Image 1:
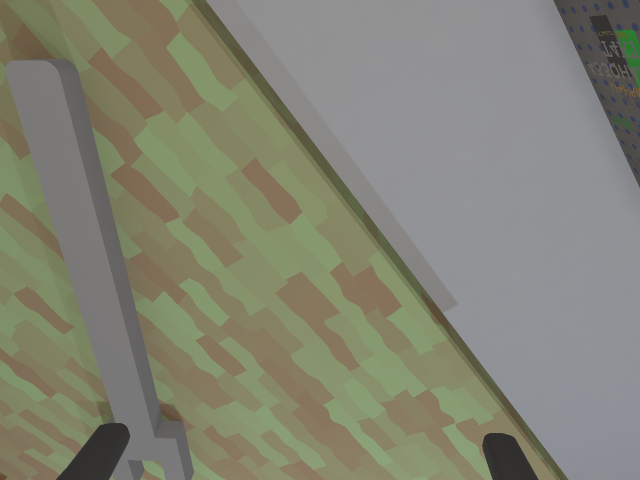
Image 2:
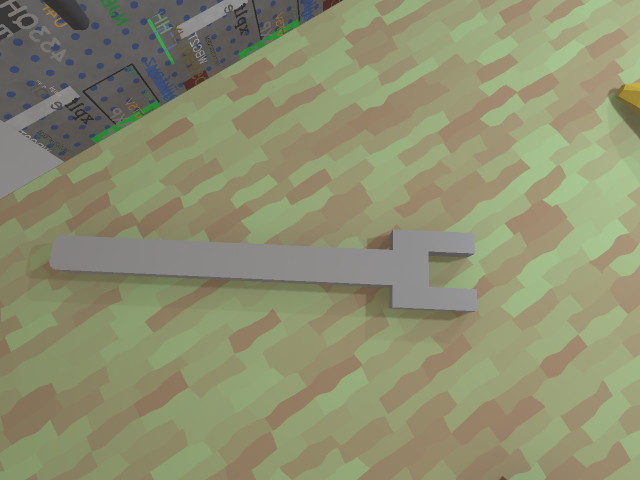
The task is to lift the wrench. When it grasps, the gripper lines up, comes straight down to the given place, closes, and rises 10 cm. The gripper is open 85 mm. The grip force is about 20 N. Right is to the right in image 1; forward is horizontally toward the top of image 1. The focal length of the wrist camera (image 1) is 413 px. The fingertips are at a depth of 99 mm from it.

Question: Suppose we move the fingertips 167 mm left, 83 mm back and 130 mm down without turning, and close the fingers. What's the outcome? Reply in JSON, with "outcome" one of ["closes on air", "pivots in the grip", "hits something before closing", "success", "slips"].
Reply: {"outcome": "hits something before closing"}
